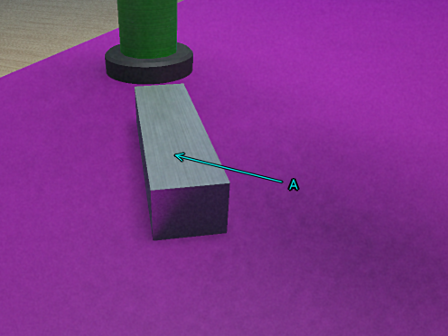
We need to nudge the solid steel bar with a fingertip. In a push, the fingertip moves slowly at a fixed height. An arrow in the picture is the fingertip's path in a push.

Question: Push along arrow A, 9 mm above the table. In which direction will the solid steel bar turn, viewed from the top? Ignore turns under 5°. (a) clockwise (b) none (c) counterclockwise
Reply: a
